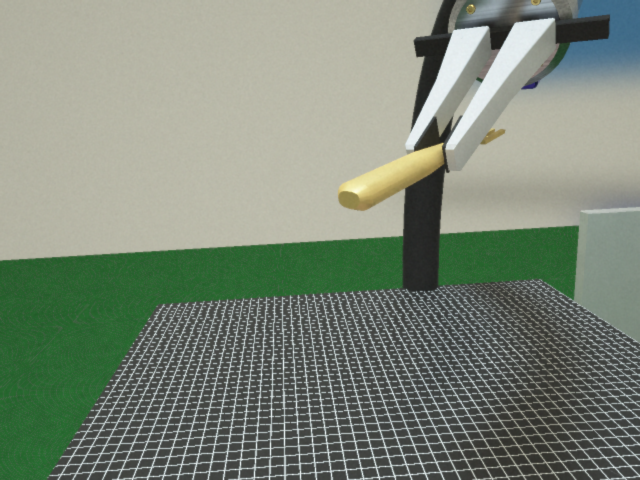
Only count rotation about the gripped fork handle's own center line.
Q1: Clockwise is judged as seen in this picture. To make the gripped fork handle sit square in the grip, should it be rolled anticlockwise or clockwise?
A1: anticlockwise
